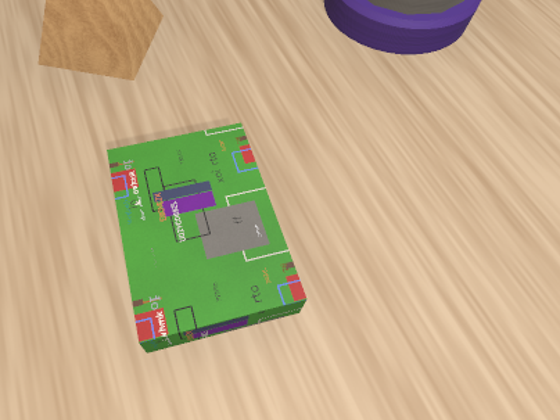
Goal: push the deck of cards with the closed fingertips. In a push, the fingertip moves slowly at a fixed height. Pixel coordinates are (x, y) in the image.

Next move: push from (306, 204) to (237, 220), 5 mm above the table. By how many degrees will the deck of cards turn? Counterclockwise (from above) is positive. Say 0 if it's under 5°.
0
